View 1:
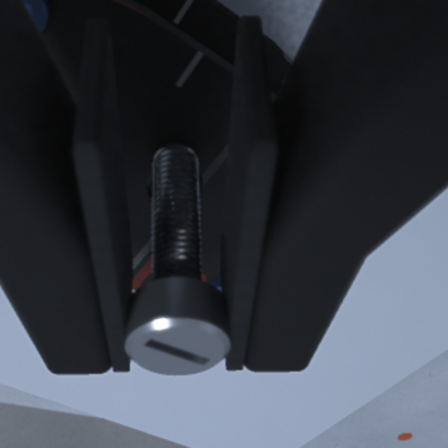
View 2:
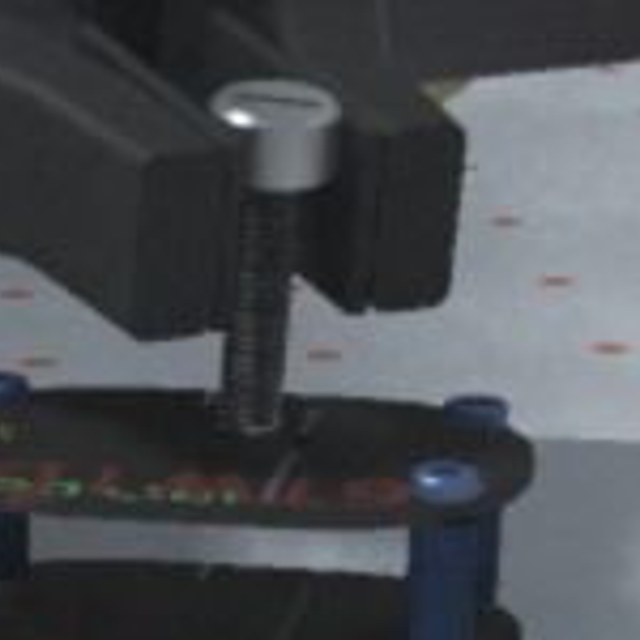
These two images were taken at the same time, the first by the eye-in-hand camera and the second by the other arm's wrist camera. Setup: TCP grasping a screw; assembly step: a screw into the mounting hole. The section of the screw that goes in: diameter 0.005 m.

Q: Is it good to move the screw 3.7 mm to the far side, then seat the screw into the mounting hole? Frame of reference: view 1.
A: Not yet. Tilt the screw's rear end 8° to the near side, pivoting on its leading end. Then make that move, and push it straight in.
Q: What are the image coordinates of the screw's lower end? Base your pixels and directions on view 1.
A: [175, 160]
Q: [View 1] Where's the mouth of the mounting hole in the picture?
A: [174, 185]
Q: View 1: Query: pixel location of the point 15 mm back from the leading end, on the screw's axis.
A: [176, 269]
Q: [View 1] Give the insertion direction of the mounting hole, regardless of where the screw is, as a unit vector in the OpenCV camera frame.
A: [-0.02, -0.78, 0.63]
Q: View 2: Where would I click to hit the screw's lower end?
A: [247, 422]
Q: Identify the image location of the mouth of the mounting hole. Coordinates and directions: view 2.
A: [267, 441]
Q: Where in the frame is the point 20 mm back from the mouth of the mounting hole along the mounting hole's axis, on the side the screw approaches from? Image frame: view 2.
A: [277, 167]
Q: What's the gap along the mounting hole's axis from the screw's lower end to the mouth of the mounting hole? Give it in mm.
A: 0.5 mm
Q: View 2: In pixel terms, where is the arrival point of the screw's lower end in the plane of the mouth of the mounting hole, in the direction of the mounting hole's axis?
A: [247, 429]
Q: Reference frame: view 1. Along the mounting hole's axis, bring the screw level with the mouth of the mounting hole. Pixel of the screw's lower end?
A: [175, 158]
